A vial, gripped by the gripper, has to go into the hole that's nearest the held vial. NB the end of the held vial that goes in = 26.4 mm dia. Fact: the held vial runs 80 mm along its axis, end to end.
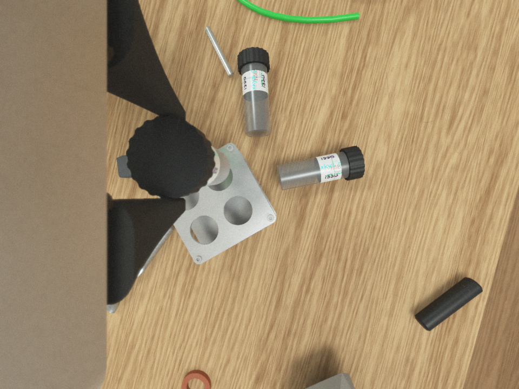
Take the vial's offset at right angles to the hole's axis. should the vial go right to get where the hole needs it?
no
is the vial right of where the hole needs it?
yes
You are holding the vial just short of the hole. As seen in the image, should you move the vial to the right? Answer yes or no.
No
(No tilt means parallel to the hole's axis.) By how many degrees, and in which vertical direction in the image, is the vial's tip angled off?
4.5° up
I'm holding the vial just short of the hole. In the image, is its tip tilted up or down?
Up
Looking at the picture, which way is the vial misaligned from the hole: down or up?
Up
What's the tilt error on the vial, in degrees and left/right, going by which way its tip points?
2.4° left
